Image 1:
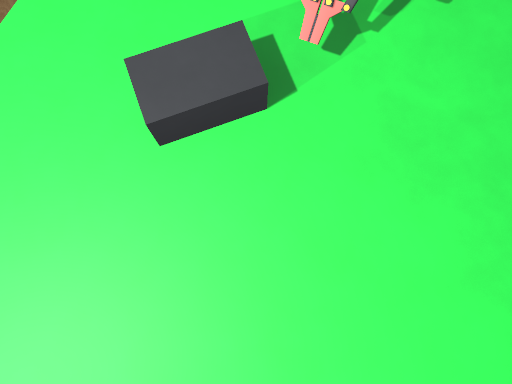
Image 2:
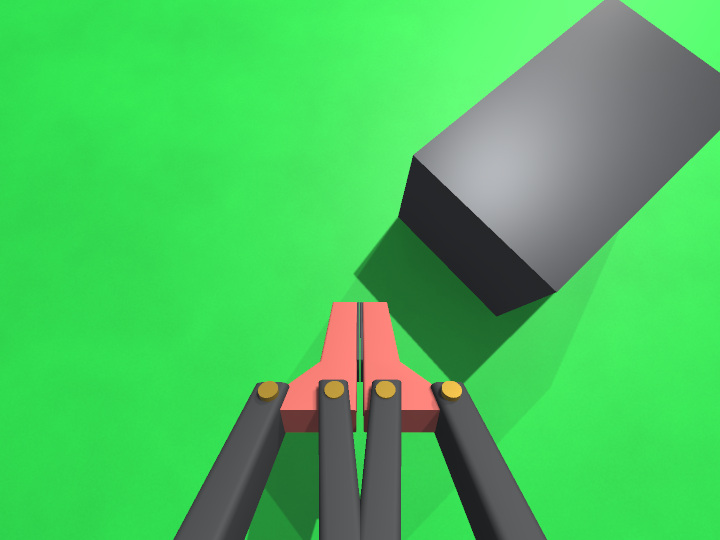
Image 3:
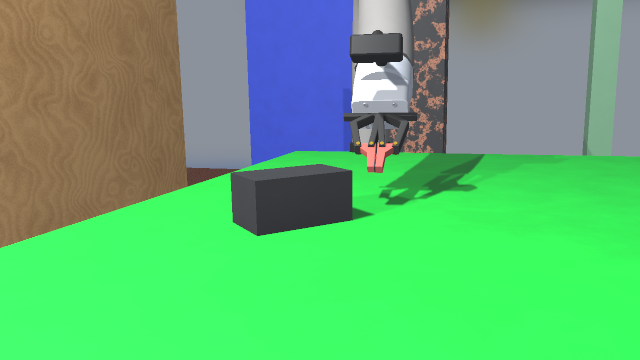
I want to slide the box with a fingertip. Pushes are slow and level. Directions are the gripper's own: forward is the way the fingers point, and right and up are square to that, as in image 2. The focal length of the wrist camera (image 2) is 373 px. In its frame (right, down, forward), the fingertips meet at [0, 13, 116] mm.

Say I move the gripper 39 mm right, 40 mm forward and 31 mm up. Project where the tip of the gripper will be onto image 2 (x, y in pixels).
[471, 168]

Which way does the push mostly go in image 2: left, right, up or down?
up

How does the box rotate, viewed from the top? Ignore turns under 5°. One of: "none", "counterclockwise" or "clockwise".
clockwise

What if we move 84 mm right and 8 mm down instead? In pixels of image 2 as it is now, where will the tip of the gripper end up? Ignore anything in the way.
[617, 331]

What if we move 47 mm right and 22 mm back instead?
[538, 370]

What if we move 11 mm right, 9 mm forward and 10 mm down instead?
[391, 317]
